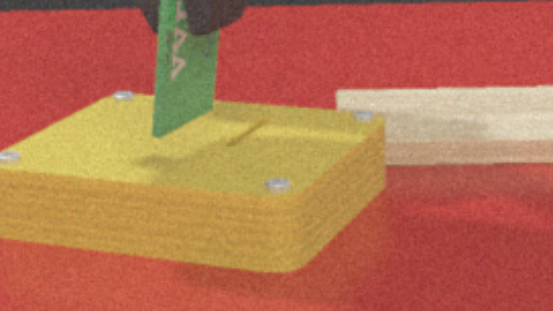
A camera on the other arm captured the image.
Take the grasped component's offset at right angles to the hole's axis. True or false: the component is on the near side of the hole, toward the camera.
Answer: True
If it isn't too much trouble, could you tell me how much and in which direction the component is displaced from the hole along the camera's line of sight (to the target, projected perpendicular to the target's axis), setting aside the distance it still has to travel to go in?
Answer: 33.1 mm toward the camera
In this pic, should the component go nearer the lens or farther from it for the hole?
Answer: Farther
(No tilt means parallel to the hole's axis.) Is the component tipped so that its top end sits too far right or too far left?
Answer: right
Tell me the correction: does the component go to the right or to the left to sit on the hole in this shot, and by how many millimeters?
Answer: To the right, 14.5 millimeters
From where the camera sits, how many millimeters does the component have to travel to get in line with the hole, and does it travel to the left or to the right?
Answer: 14.5 mm, to the right
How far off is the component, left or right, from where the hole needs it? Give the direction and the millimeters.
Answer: 14.5 mm left
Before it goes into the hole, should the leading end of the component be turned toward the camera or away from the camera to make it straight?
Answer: toward
